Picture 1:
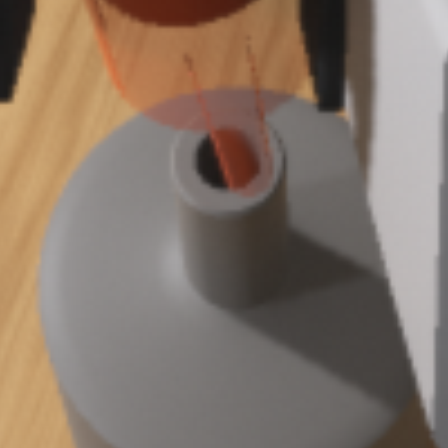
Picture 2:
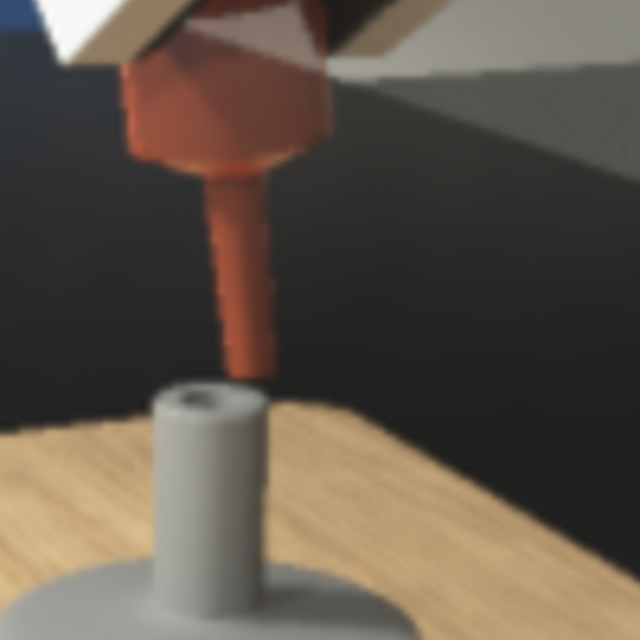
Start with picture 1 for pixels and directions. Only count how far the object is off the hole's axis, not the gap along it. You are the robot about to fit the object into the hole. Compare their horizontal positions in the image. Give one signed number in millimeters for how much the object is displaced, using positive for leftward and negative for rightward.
-2.0 mm
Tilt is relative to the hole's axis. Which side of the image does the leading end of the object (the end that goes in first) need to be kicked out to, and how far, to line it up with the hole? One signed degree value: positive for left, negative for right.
6°
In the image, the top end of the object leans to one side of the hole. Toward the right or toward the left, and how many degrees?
Toward the left, 6°
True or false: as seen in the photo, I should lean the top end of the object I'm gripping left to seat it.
False
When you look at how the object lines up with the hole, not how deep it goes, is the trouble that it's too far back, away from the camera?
No
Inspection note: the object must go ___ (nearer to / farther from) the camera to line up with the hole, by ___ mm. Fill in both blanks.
Farther from, 3.3 mm
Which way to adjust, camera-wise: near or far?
Far.
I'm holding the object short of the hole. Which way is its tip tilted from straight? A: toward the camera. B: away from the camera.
A
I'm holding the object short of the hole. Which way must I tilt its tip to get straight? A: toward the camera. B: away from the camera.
B
